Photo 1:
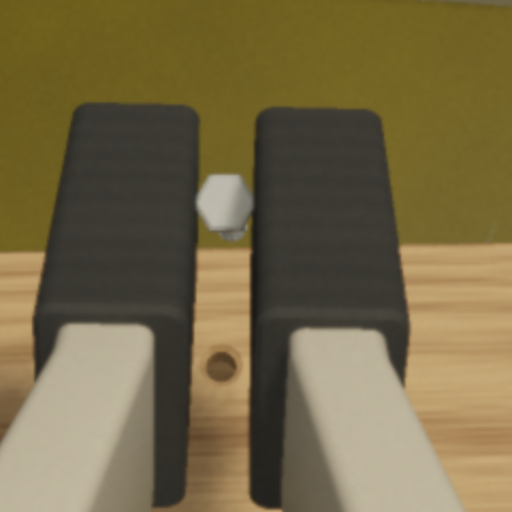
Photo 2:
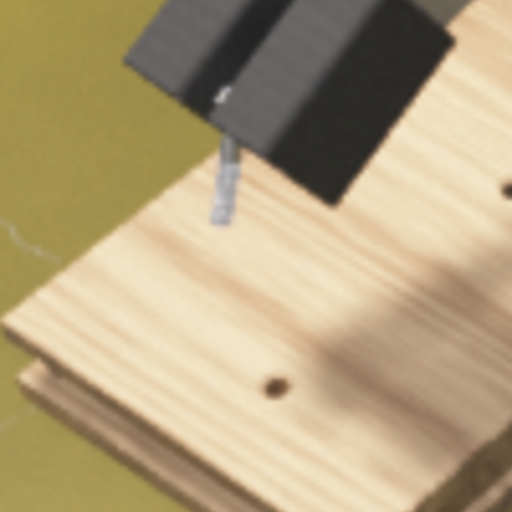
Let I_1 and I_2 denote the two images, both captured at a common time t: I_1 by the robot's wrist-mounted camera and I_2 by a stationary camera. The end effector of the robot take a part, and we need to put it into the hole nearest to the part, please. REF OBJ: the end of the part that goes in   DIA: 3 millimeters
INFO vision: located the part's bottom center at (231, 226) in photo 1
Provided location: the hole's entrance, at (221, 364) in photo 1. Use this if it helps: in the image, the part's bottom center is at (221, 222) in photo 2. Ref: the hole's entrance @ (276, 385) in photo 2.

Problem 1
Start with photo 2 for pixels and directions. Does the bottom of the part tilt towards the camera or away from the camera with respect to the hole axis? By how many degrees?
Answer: Towards, 8°

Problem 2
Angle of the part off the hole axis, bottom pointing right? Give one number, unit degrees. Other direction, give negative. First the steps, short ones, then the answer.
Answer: Bottom at (221, 222)
10 mm back along its center line: (230, 158)
If it were straight, that would be at (208, 168)
The difference has a component of 23.3 px right
At about 8.15 px/mm, that's 23.3 / 8.15 = 2.9 mm
Its tail end leans asin(2.9 / 10) = 17° that way, so its bottom points left
So: -17

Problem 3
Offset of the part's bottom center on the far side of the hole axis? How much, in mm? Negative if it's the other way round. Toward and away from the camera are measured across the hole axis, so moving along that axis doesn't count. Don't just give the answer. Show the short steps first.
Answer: Photo 2: bottom at (221, 222), hole at (276, 385)
Photo 1: bottom at (231, 226), hole at (221, 364)
Let g be the gap along the axis, d the offset away from photo 2's camera, and s the offset to the right in photo 2
s ≈ -2.3 mm
In photo 2 it looks 21.8 mm out along the axis: 0.67 g + 0.75 d = 21.8
In photo 1 it looks 13.1 mm out along the axis: 0.33 g - 0.5 d - 0.8 s = 13.1
Solving: g = 33.2 mm, d = -0.6 mm
So: -0.6

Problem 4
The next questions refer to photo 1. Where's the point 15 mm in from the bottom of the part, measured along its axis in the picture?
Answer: (226, 208)

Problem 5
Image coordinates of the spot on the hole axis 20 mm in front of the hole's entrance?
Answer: (222, 299)

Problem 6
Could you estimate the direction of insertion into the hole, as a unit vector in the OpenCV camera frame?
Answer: [-0.04, 0.59, 0.81]

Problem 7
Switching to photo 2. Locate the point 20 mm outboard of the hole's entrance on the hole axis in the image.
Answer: (253, 285)

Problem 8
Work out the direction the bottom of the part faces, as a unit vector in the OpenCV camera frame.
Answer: [-0.24, 0.82, 0.53]

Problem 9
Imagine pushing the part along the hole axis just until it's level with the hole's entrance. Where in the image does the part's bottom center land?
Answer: (260, 392)

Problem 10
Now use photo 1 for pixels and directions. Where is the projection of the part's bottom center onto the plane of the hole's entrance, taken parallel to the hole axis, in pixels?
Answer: (227, 346)
